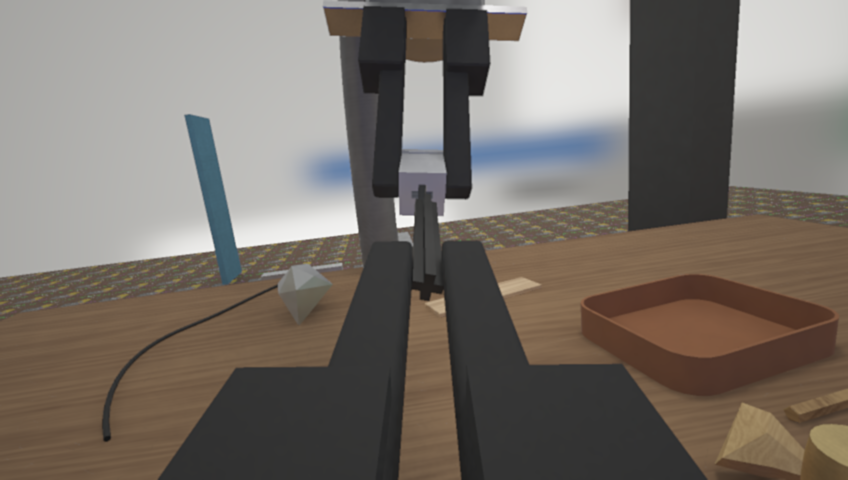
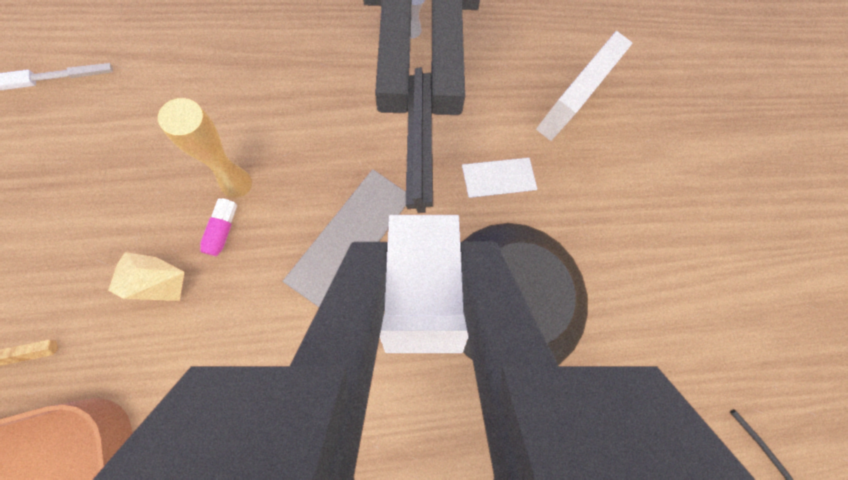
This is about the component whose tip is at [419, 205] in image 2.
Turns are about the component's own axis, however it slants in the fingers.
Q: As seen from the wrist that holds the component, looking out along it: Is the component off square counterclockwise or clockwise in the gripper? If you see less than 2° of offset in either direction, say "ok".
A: Clockwise

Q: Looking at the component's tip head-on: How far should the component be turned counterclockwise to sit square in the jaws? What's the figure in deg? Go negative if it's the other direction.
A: -12
